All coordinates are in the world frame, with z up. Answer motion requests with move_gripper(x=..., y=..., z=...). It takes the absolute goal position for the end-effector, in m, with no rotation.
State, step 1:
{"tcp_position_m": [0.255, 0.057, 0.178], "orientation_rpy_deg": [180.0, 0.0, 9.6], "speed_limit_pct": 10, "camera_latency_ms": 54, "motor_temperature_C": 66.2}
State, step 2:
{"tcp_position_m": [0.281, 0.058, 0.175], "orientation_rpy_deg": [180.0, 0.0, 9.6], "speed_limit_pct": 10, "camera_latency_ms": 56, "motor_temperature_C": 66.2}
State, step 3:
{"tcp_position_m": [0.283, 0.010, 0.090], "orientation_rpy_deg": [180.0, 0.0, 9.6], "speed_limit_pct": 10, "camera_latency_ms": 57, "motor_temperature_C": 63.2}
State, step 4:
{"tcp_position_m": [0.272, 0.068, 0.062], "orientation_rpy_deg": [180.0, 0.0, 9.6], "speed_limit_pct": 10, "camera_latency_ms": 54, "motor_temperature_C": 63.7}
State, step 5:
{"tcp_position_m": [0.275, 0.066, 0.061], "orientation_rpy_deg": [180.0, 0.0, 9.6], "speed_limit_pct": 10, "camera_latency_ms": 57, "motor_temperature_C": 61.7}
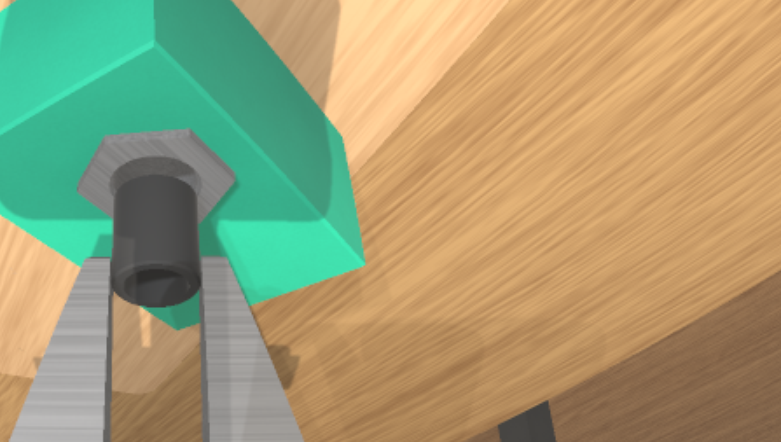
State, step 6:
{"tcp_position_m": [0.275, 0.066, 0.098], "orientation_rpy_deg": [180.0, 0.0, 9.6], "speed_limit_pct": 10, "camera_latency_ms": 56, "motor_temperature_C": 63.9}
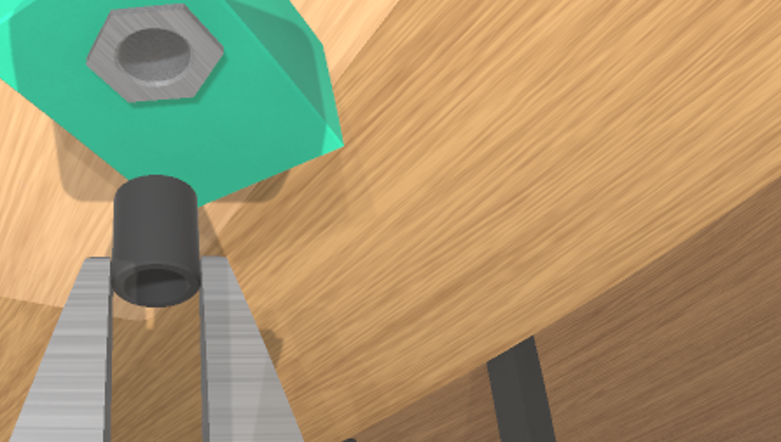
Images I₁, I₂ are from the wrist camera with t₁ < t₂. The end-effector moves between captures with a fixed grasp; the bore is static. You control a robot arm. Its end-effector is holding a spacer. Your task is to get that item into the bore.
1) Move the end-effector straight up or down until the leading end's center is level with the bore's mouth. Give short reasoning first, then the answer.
Now at [0.275, 0.066, 0.098]
Move by [0.000, 0.000, -0.040]
x: 0.275 + 0.000 = 0.275
y: 0.066 + 0.000 = 0.066
z: 0.098 - 0.040 = 0.058
=> move_gripper(x=0.275, y=0.066, z=0.058)
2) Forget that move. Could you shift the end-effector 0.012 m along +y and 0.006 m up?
move_gripper(x=0.275, y=0.078, z=0.104)
